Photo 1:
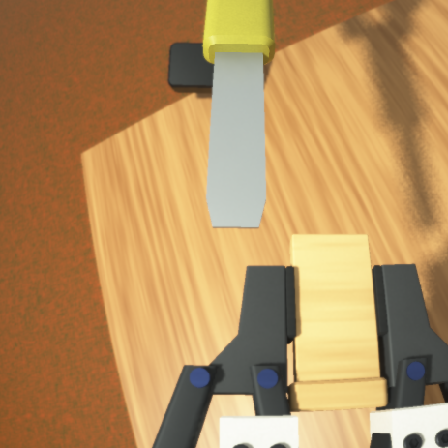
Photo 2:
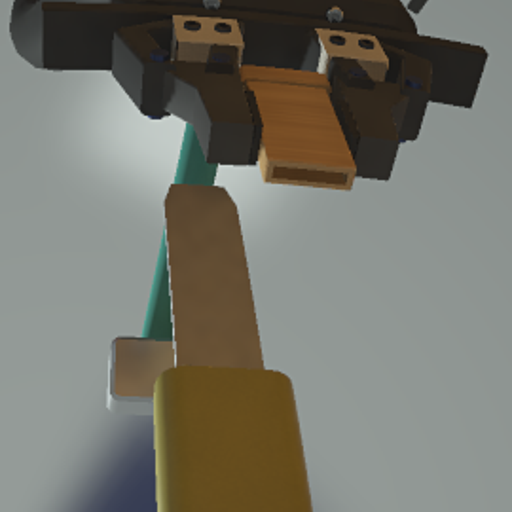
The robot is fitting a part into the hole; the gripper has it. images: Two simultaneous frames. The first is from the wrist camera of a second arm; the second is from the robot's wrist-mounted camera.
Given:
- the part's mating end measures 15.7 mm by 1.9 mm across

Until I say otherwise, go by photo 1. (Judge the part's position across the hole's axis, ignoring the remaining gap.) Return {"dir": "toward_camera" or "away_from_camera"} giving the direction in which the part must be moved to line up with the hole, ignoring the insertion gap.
{"dir": "away_from_camera"}
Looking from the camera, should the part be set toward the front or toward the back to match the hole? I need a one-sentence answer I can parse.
It should be set toward the back.
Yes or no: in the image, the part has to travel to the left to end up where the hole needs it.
No
